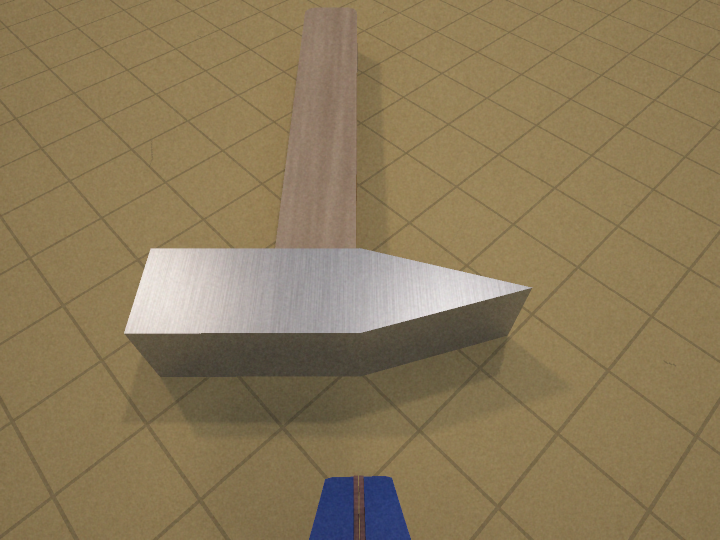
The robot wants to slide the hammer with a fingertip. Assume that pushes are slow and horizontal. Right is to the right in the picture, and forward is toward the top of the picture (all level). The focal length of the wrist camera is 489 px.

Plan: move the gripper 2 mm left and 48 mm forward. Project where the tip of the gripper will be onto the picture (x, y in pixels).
(351, 302)

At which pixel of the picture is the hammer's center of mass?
(304, 292)

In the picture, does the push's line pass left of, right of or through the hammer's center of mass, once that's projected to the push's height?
Right of it

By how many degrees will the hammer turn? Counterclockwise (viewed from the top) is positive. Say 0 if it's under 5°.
11

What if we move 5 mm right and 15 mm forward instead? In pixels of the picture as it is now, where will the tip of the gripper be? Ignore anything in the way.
(380, 418)

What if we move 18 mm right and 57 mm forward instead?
(421, 276)

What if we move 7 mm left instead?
(326, 483)

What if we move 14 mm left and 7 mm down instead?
(299, 489)
